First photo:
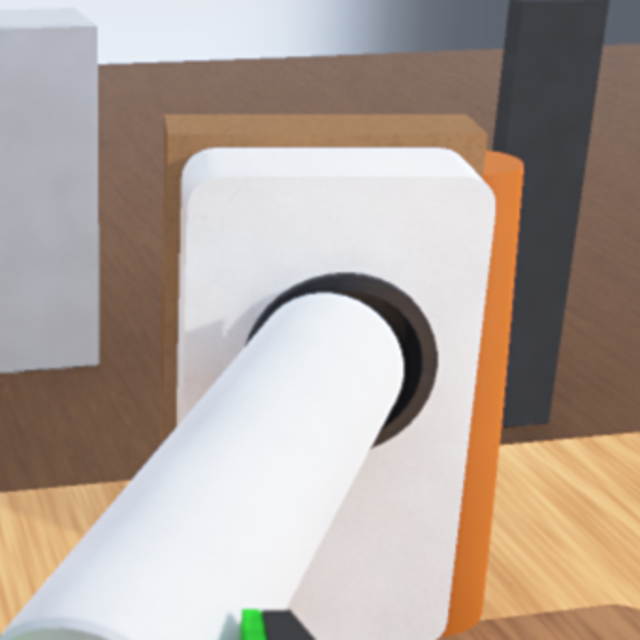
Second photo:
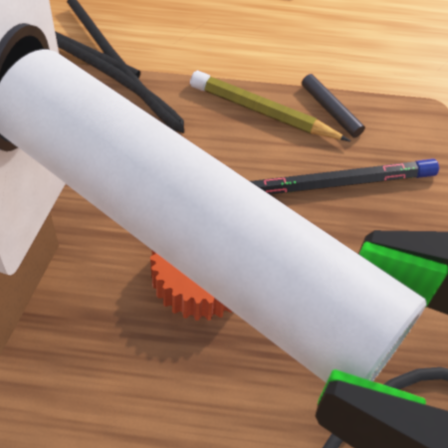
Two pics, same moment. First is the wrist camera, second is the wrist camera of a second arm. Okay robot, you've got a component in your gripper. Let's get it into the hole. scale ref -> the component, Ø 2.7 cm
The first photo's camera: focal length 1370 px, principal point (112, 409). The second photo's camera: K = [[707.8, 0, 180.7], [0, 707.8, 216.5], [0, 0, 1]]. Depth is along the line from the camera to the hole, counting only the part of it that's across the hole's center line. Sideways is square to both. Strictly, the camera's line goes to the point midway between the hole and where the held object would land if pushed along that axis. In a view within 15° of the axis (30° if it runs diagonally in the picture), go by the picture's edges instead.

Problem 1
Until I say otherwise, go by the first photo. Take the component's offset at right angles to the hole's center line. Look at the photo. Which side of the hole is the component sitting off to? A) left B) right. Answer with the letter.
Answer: A

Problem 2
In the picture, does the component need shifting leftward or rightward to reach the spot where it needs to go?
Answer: It needs shifting rightward.

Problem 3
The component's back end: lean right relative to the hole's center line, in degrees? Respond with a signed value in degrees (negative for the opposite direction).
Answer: -20

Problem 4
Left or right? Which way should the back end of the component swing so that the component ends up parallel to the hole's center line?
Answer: right

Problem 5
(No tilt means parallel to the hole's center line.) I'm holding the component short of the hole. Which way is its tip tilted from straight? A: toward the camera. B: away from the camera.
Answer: B

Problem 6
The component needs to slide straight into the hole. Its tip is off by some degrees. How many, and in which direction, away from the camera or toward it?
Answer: 9 degrees, away from the camera.

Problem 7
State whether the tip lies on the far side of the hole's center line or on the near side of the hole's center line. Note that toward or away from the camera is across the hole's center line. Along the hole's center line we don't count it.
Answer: near side

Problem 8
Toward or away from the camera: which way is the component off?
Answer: Toward the camera

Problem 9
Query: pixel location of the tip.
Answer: (327, 364)

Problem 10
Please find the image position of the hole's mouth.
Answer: (340, 368)

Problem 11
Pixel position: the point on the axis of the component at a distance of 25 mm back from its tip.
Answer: (292, 417)

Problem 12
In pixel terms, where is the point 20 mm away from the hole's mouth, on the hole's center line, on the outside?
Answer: (358, 412)

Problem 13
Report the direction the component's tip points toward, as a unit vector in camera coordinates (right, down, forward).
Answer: [0.37, -0.38, 0.85]

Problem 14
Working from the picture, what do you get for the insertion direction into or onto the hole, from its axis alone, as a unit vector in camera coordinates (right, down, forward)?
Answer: [0.00, -0.41, 0.91]

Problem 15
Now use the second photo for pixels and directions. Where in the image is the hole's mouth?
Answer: (21, 89)

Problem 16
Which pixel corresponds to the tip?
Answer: (31, 95)

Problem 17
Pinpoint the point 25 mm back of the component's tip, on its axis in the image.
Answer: (95, 141)

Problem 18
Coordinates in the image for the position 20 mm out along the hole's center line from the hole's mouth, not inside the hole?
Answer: (86, 107)

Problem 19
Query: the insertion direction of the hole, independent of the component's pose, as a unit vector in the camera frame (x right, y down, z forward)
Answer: [-0.94, -0.28, 0.19]

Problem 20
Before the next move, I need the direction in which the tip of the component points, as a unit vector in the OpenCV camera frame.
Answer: [-0.75, -0.55, 0.37]

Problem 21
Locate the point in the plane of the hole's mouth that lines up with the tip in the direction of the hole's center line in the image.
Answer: (14, 90)

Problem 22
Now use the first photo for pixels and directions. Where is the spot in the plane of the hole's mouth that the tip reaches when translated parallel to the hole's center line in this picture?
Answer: (323, 354)

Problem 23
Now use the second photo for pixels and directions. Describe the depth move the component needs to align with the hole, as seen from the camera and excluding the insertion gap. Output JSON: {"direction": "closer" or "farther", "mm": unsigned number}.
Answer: {"direction": "farther", "mm": 4.3}
